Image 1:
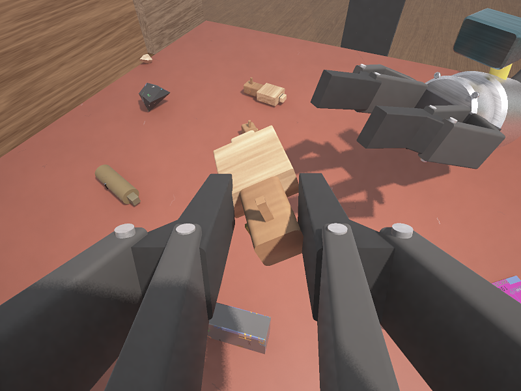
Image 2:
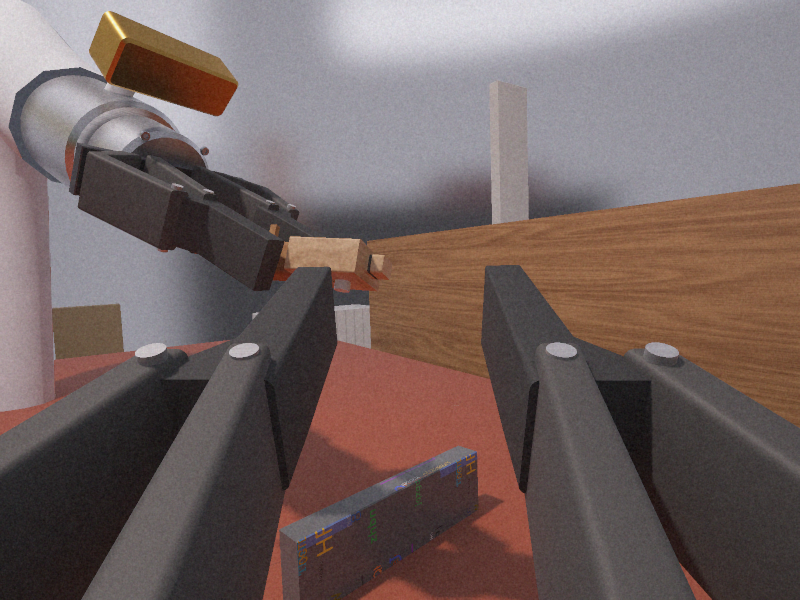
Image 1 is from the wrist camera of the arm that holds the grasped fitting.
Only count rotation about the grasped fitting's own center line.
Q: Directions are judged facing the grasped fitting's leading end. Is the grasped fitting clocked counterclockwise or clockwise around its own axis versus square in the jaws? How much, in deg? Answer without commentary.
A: Clockwise, 17°
